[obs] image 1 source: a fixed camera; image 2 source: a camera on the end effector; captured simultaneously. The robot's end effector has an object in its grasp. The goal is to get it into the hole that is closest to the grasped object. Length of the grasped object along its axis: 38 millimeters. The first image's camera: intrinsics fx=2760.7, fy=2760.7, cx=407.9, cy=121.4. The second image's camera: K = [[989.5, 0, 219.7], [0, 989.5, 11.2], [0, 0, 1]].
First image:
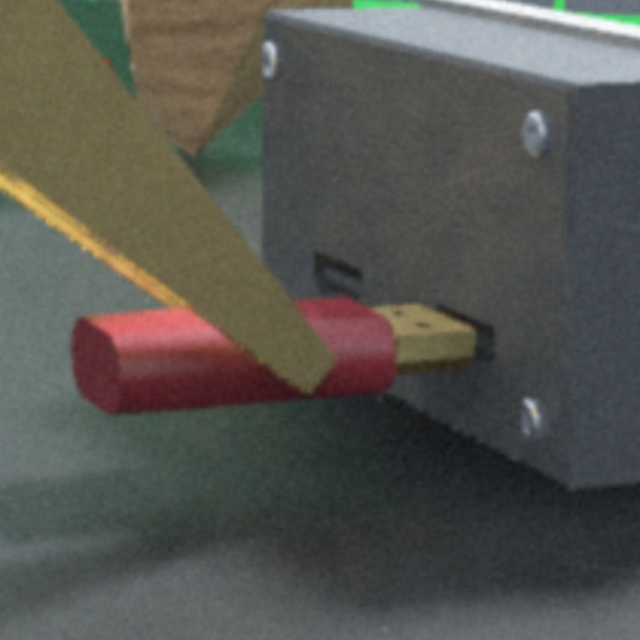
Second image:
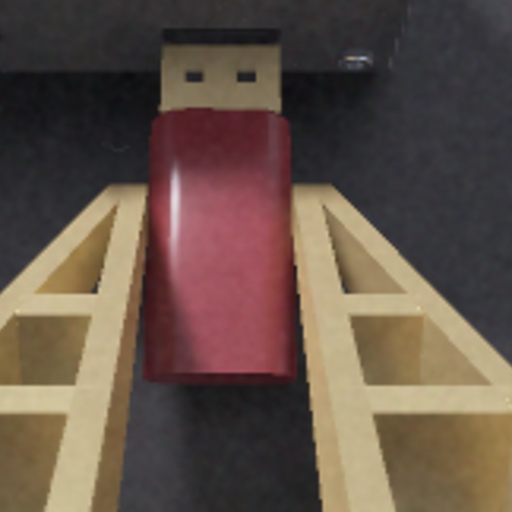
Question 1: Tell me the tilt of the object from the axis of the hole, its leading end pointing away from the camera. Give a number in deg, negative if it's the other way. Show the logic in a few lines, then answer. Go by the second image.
If it were straight, the object would be seen about 64° from end-on
It's seen about 64° from end-on
Its rear end leans 64 - 64 = 0°
Answer: 0
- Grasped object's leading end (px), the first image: (447, 338)
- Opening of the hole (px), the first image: (465, 337)
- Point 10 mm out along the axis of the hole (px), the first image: (376, 344)
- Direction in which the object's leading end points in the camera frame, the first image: [0.91, -0.04, 0.41]
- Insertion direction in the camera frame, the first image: [0.91, -0.04, 0.41]
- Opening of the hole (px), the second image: (221, 38)
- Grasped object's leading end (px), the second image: (220, 52)
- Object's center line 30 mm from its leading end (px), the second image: (219, 302)
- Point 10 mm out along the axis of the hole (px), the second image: (221, 113)
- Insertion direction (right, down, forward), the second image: [0.00, -0.88, 0.47]
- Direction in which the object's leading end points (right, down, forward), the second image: [0.00, -0.88, 0.47]
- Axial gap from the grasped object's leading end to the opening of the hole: 1.9 mm
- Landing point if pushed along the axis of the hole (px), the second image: (220, 37)
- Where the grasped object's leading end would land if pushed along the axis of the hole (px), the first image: (464, 336)

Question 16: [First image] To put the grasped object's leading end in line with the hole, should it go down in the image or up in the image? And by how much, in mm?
Down, 0.1 mm

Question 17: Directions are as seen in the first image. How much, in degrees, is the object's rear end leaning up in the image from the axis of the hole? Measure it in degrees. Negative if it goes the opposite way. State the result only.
0
